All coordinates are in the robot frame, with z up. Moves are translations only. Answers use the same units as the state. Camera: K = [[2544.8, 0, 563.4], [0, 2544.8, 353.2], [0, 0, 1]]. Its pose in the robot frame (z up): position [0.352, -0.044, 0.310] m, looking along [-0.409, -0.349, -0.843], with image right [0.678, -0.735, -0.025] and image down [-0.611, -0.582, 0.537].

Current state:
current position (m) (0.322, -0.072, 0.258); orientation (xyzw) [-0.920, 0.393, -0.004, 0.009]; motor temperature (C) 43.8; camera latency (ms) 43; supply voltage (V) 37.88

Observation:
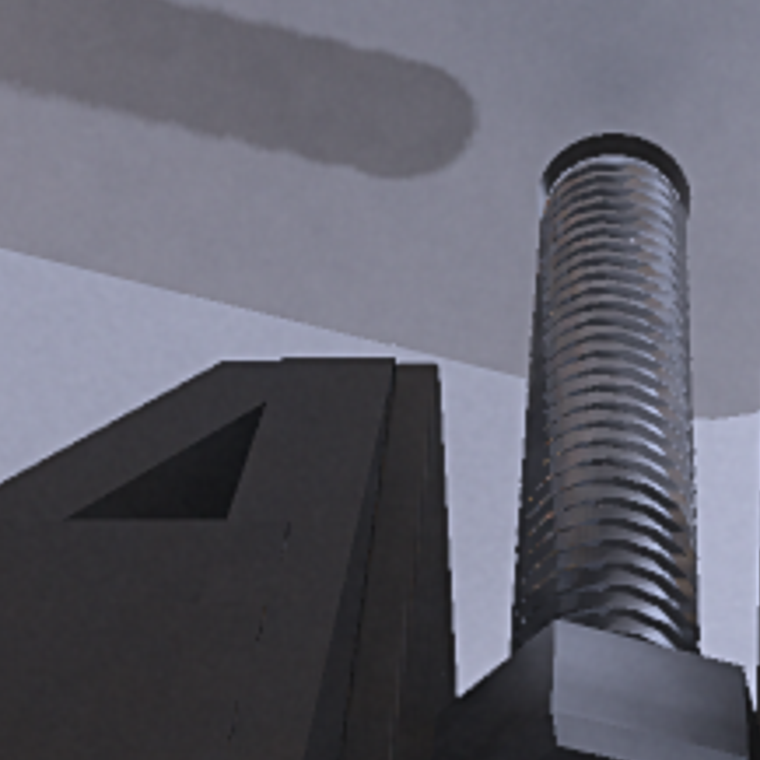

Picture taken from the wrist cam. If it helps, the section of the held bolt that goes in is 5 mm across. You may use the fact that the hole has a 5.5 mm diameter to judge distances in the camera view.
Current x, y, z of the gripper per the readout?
(0.322, -0.072, 0.258)
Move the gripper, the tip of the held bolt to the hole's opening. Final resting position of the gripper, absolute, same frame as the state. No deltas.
(0.321, -0.073, 0.254)
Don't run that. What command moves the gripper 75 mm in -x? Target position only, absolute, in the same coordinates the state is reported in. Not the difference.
(0.247, -0.072, 0.258)
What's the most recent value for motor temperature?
43.8 C
